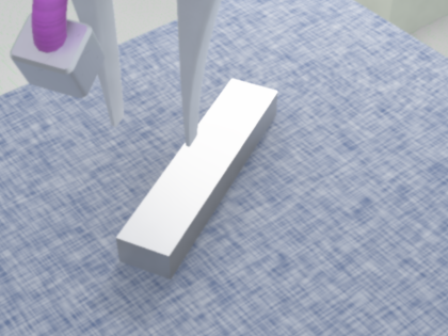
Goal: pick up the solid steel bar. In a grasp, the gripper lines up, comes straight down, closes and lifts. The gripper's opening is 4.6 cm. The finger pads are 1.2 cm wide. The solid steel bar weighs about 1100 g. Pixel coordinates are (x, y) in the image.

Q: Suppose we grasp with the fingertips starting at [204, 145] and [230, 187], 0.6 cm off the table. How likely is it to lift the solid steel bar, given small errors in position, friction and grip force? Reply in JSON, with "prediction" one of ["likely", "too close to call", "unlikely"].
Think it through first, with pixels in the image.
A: Way in: a finger hits the solid steel bar at [224, 172].
Answer: {"prediction": "unlikely"}
